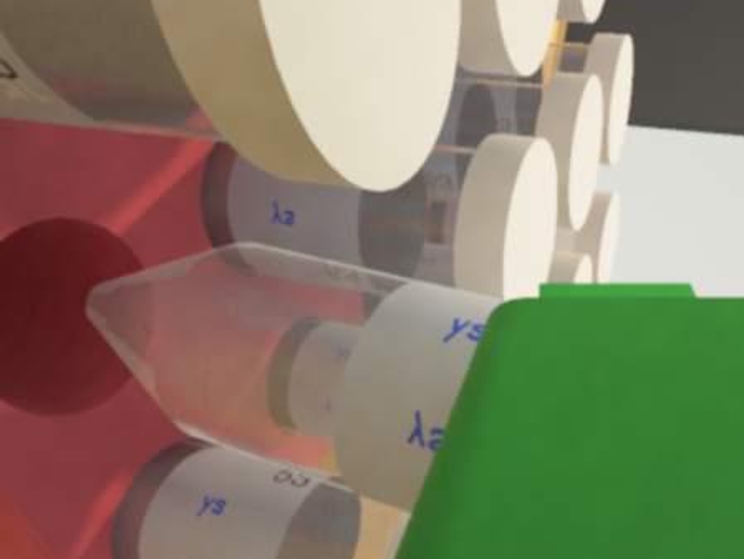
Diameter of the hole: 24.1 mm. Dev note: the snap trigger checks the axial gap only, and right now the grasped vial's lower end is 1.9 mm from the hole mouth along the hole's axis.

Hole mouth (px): (72, 319)
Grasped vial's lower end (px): (108, 304)
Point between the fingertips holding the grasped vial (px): (599, 434)
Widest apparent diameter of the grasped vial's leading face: 47 px
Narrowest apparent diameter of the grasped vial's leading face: 43 px
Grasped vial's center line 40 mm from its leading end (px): (384, 385)
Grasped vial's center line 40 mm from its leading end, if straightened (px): (401, 359)
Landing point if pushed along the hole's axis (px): (96, 302)
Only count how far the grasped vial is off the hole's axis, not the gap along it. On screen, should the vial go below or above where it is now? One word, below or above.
below
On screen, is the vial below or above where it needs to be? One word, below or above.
above
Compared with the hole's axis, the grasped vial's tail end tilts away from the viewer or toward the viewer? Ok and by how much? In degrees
Toward, 4°
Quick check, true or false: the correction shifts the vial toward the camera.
True
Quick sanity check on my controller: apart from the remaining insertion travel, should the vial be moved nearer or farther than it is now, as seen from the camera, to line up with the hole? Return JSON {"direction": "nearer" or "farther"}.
{"direction": "nearer"}
